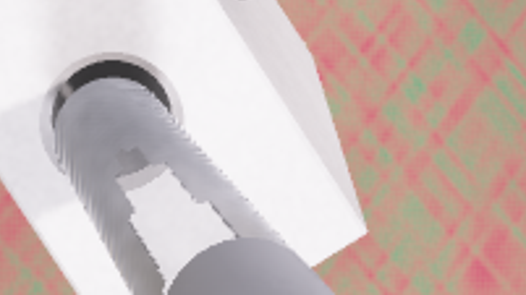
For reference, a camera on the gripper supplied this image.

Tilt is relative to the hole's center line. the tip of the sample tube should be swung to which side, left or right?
right

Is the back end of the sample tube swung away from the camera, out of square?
No

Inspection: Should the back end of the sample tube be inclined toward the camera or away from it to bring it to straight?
The back end should be inclined 8° away from the camera.
